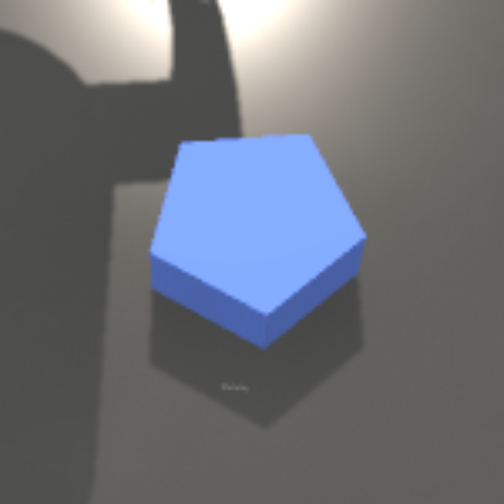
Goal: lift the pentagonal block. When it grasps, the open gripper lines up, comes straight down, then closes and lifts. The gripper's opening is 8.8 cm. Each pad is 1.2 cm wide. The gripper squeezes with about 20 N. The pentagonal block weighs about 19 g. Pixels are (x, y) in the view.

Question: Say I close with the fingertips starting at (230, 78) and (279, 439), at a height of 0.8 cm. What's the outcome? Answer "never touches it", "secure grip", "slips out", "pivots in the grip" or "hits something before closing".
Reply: secure grip
